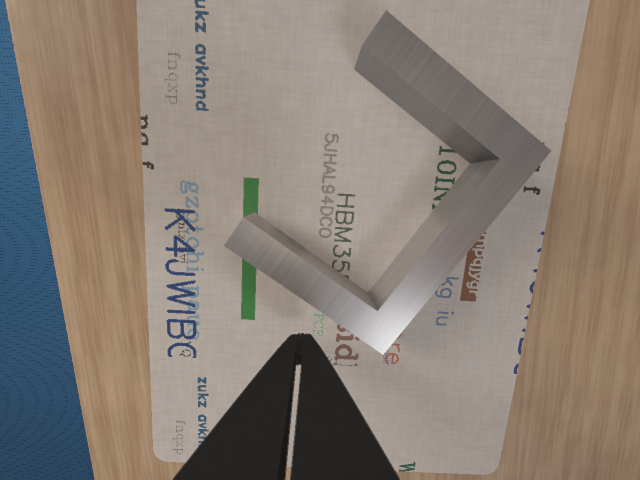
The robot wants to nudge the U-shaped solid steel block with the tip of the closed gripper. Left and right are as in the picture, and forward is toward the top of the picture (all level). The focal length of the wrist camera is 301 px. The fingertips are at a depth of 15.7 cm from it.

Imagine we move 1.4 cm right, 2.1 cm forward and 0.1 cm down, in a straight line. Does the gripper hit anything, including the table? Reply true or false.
true

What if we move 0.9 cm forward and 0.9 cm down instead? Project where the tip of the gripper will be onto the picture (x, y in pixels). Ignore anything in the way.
(301, 314)

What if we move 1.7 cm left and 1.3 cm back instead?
(269, 360)

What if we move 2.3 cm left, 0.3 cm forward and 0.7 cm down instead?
(259, 327)
